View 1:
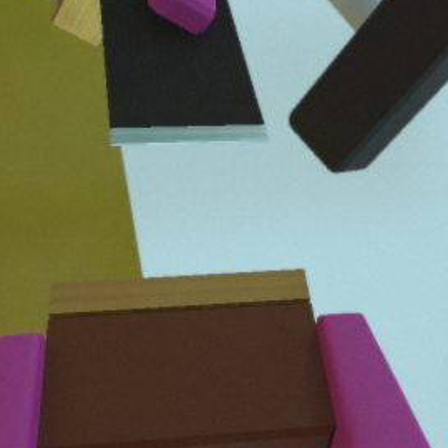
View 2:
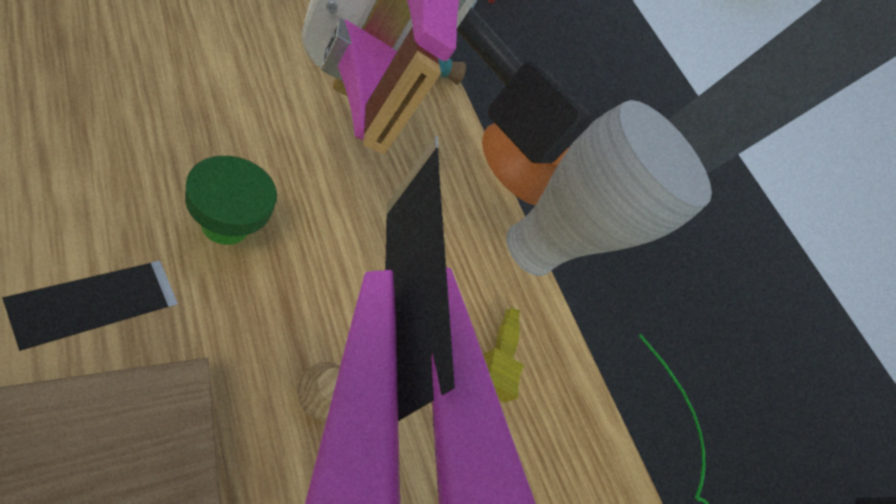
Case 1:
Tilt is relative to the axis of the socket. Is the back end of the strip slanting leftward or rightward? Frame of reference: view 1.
It slants leftward.
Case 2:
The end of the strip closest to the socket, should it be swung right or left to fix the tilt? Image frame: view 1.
It should be swung left.
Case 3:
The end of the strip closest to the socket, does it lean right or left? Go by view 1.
It leans right.
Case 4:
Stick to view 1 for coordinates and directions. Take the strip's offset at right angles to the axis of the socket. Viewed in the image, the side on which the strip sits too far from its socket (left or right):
Right
